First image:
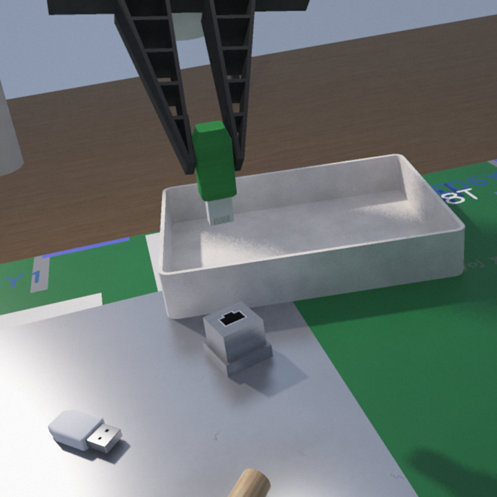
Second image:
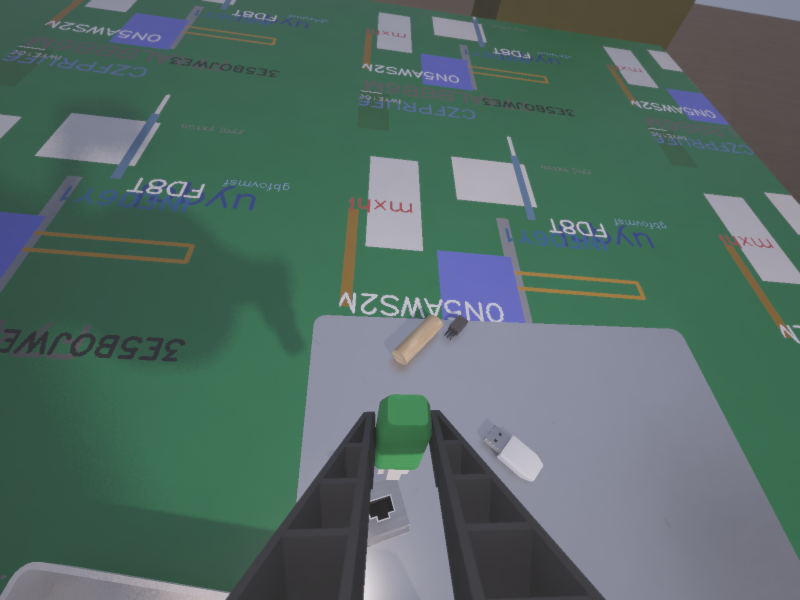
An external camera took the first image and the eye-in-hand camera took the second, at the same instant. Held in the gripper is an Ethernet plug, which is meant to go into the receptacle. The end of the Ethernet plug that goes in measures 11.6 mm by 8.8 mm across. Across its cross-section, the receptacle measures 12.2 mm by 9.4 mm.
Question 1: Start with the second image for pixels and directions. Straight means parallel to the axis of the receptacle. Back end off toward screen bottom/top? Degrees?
Toward screen top, 5°

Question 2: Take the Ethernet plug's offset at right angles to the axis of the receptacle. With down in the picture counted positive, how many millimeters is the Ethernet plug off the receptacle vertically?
-4.8 mm

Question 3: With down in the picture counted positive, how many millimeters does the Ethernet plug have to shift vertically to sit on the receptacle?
4.8 mm

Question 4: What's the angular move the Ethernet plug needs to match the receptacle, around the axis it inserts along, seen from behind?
16 degrees counterclockwise

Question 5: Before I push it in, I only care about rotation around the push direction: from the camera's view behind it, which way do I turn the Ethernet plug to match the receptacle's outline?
Counterclockwise

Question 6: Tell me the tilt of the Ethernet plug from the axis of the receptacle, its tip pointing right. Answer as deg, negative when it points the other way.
+1
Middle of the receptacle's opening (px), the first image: (232, 318)
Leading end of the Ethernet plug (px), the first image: (220, 220)
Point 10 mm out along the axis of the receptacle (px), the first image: (230, 302)
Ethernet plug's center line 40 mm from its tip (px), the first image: (211, 143)
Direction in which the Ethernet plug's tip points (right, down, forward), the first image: [0.08, 0.84, 0.53]
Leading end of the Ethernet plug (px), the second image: (392, 465)
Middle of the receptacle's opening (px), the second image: (380, 506)
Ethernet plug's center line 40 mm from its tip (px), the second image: (404, 421)
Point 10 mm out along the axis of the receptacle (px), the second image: (382, 502)
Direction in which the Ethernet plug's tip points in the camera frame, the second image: [-0.11, 0.66, 0.75]
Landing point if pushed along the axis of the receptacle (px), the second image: (378, 496)
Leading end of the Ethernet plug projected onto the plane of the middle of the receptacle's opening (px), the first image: (236, 322)
